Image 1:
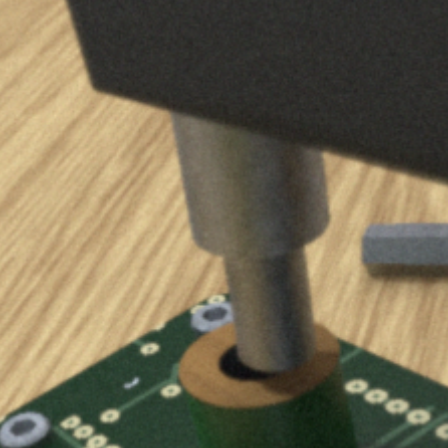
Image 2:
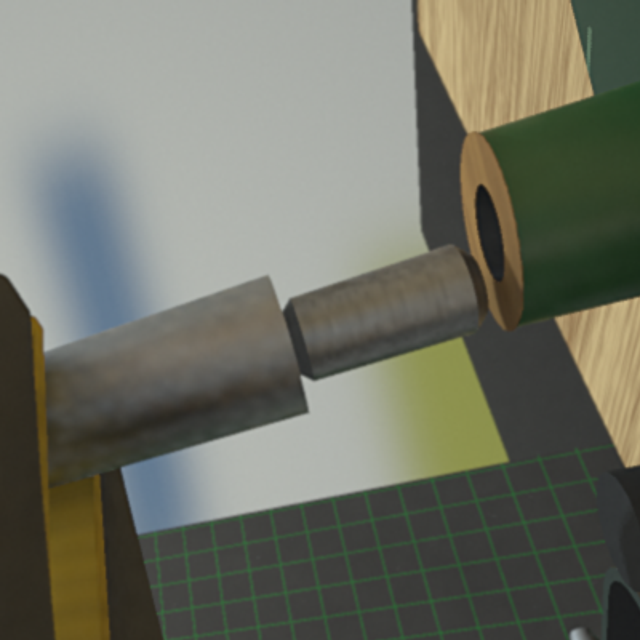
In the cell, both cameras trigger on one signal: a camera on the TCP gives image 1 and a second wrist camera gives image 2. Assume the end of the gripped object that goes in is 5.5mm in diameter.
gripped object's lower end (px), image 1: [278, 357]
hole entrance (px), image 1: [257, 359]
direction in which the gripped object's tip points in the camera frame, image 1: [0.24, 0.86, 0.45]
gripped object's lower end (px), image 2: [476, 284]
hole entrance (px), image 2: [490, 233]
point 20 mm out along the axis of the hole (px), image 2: [158, 327]
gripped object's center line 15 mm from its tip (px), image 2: [225, 364]
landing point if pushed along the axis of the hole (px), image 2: [500, 278]
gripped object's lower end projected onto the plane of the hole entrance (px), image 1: [281, 372]
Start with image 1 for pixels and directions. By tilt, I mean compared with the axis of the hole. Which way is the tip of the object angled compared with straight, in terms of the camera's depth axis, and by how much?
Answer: Away from the camera, 2°
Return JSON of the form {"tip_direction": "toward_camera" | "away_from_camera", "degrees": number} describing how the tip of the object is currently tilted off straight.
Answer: {"tip_direction": "away_from_camera", "degrees": 2}
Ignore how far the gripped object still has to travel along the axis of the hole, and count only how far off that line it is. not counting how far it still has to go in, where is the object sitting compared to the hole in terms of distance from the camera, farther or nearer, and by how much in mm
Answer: nearer, 2.3 mm
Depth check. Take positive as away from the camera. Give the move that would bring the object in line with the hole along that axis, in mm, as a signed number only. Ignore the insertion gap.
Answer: +2.3
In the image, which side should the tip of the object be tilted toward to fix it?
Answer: Right
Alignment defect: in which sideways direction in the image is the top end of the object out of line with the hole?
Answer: Right
